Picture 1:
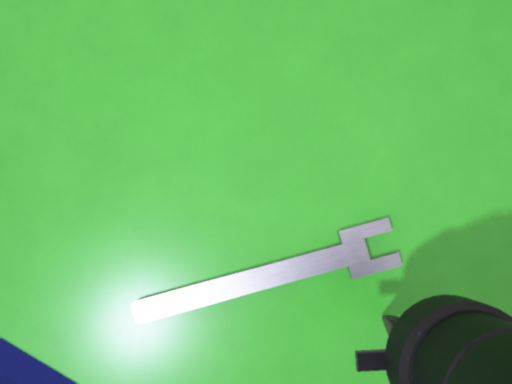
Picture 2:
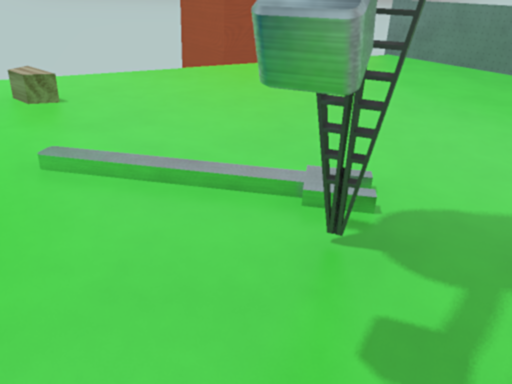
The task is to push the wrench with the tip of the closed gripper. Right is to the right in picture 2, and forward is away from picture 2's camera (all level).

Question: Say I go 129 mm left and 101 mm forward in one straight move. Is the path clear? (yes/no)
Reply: no
